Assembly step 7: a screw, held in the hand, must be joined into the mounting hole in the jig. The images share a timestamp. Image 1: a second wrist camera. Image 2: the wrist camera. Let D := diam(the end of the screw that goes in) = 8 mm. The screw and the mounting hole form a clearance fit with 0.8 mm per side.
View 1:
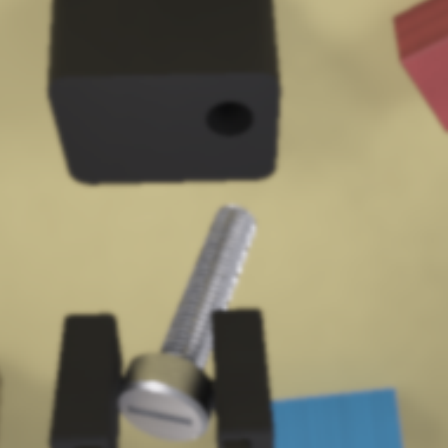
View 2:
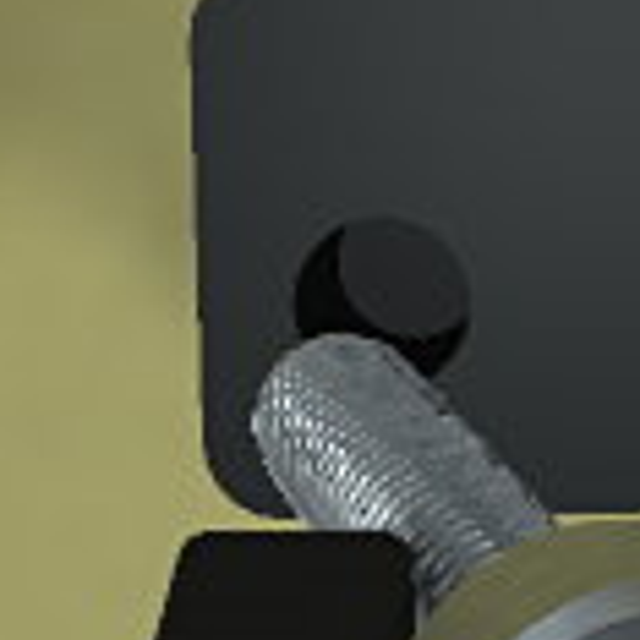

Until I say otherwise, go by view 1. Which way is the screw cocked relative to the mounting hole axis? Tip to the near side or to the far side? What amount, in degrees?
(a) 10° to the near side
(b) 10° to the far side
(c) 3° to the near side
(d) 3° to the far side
b
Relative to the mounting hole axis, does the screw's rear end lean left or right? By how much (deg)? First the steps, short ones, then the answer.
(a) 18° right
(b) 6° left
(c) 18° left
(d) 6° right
Tip at (236, 220)
30 mm back along its center line: (187, 344)
If it were straight, that would be at (244, 365)
The difference has a component of 54.6 px left
At about 6.01 px/mm, that's 54.6 / 6.01 = 9.1 mm
Its rear end leans asin(9.1 / 30) = 18° that way, so its tip points right
Final answer: c
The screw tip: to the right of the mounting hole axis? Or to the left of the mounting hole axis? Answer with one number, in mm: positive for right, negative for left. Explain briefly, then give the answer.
Tip at (236, 220), mounting hole at (229, 119)
Gap along the axis ≈ 26.0 mm
Pushed straight in, it lands at (230, 110)
Its miss has a component of 0.9 px right
Scale that way ≈ 5.11 px/mm
Offset = 0.9 / 5.11 = 0.2 mm
Final answer: 0.2
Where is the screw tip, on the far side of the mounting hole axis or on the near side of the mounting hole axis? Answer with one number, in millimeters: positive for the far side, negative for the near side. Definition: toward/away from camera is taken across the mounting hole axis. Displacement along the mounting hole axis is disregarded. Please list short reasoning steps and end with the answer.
Tip at (236, 220), mounting hole at (229, 119)
Gap along the axis ≈ 26.0 mm
Pushed straight in, it lands at (230, 110)
Its miss has a component of 8.5 px to the near side
Scale that way ≈ 3.73 px/mm
Offset = 8.5 / 3.73 = 2.3 mm
Final answer: -2.3
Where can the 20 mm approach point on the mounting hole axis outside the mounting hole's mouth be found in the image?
(234, 201)
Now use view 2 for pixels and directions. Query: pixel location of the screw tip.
(337, 414)
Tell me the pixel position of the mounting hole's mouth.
(381, 304)
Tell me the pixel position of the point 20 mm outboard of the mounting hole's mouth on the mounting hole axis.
(349, 348)
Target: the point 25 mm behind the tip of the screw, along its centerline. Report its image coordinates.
(489, 601)
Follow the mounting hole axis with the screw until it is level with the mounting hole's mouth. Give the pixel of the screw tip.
(381, 346)
